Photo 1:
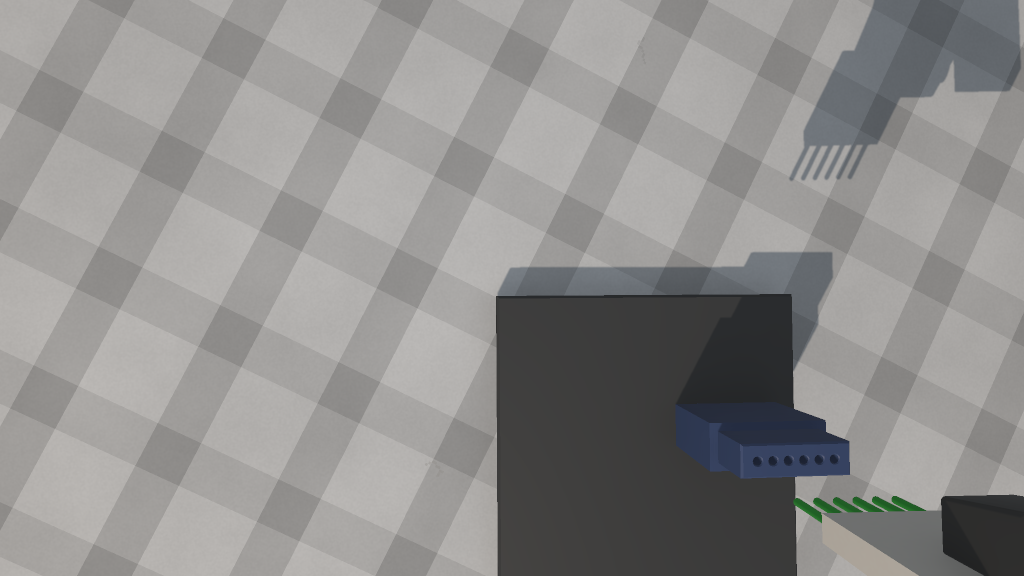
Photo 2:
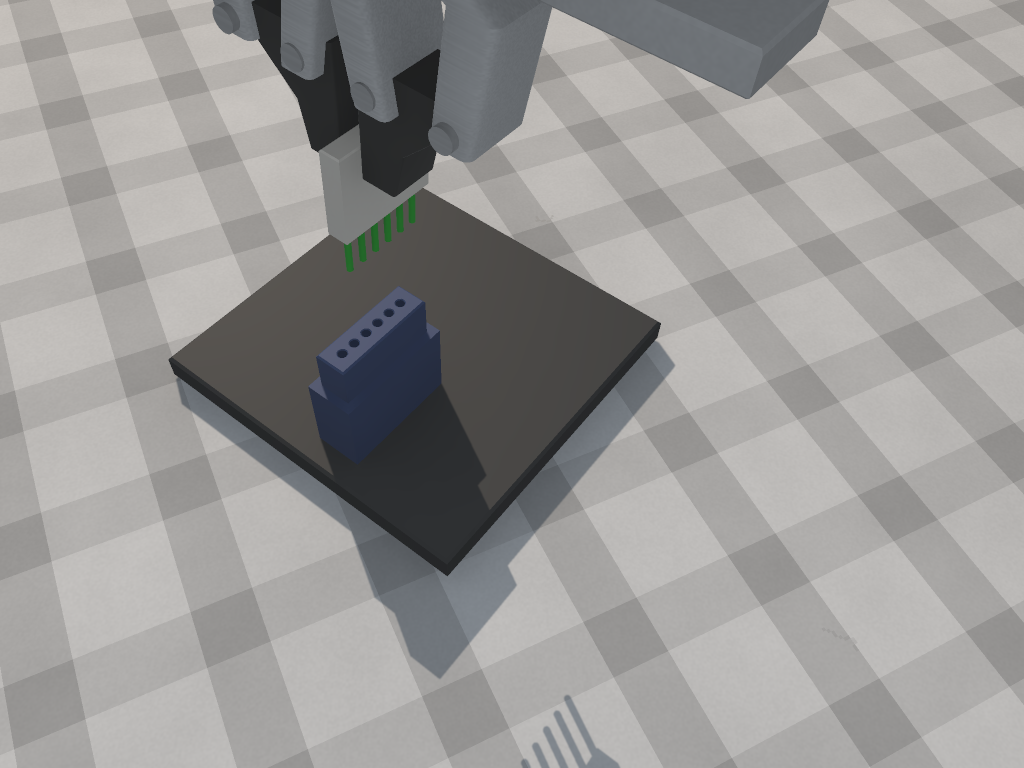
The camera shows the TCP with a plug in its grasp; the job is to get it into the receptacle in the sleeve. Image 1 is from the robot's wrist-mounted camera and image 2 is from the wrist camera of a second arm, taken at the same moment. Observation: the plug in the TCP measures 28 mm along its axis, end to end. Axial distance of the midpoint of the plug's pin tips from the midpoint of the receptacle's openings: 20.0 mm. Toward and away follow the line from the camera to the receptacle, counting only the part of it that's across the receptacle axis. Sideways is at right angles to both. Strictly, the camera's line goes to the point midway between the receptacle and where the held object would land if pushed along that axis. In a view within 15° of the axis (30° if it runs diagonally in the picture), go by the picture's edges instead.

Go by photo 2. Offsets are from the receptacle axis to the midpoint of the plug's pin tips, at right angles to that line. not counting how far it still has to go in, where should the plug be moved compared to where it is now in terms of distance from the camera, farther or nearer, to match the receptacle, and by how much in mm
nearer, 3 mm

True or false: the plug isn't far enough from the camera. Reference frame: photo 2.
False

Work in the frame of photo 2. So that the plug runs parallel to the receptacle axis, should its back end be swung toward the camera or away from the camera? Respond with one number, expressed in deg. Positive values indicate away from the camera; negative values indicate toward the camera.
-1

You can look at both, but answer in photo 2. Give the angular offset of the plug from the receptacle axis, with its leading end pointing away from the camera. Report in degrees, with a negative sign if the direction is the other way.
-1

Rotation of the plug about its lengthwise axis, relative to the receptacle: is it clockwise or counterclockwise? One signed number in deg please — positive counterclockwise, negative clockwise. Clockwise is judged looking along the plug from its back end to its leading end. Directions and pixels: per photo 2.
0

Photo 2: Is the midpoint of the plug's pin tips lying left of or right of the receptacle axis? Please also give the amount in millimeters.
4 mm right

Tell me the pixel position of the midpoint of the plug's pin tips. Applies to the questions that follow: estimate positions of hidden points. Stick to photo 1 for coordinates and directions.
[846, 500]

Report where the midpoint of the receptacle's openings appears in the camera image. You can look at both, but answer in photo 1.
[796, 460]

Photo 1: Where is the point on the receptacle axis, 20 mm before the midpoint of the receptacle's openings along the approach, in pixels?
[874, 500]

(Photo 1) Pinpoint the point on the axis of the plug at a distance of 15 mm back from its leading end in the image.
[926, 545]

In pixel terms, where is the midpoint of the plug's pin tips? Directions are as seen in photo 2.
[381, 244]

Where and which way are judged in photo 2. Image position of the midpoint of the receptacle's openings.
[371, 327]

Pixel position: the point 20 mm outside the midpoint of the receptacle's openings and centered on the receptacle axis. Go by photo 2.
[363, 259]

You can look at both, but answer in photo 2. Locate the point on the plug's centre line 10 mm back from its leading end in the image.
[379, 204]

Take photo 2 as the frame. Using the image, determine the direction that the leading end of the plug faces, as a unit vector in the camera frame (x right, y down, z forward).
[-0.07, 0.60, 0.79]

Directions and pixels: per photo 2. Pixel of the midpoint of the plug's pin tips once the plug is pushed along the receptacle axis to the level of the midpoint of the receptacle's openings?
[388, 313]

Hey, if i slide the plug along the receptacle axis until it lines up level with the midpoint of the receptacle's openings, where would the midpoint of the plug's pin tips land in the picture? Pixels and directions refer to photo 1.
[774, 460]
